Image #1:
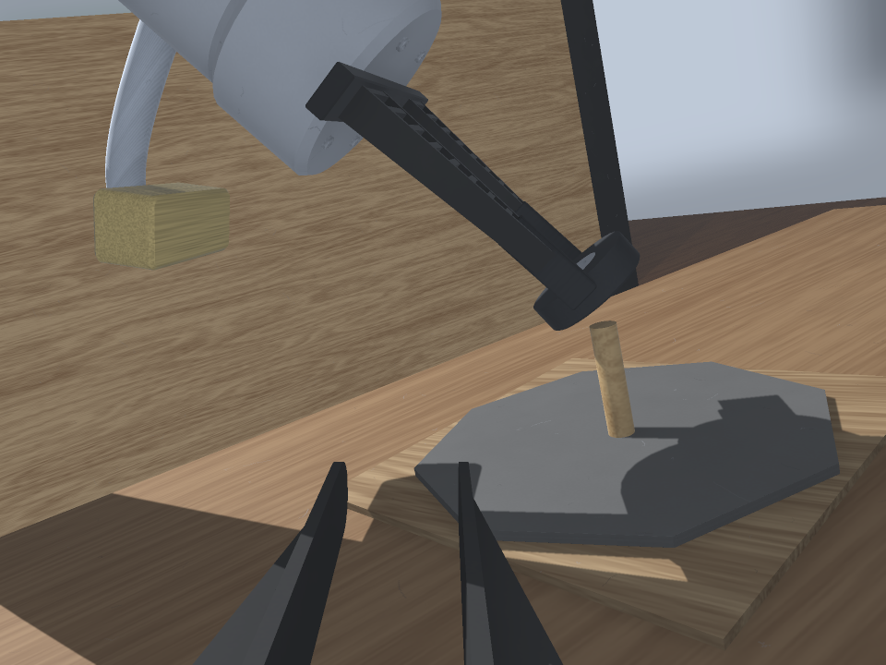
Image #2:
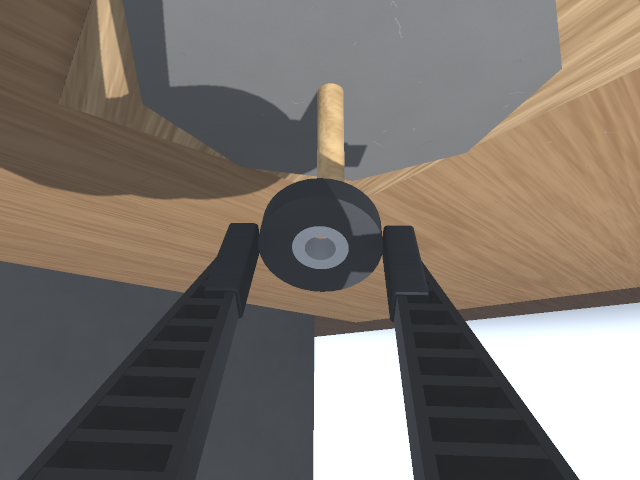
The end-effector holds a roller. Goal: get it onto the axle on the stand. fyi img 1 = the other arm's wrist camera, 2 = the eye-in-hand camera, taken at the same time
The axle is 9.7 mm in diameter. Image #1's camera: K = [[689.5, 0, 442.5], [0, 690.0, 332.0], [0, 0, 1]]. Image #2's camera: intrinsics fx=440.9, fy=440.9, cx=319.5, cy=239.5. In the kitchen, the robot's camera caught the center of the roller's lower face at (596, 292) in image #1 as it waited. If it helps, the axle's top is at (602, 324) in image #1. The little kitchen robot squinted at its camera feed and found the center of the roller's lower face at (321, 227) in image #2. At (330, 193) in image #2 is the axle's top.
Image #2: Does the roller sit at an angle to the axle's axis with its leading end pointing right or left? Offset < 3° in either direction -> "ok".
ok
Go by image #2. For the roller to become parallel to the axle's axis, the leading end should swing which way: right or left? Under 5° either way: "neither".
neither
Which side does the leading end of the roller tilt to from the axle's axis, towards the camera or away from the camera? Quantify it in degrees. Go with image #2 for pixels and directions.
31° away
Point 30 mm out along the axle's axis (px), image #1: (588, 243)
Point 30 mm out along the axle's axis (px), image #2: (331, 277)
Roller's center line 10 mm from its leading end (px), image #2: (320, 246)
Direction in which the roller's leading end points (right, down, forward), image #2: [0.04, -0.64, 0.77]
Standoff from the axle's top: 12.6 mm
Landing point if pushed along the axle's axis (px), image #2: (321, 193)
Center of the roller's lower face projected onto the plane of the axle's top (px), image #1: (602, 326)
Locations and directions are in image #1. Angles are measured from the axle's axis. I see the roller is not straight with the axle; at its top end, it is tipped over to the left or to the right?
It is tipped to the left.
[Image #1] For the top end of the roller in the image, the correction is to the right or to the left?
right
